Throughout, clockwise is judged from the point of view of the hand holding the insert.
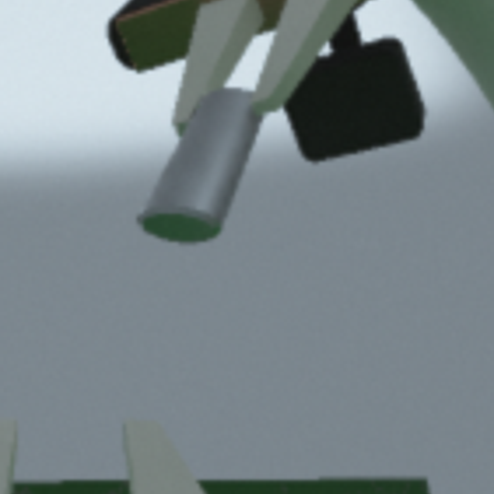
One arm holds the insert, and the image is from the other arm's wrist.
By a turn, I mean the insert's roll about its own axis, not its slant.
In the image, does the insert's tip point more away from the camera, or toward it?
toward
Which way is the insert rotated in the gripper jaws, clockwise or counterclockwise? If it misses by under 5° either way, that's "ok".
counterclockwise
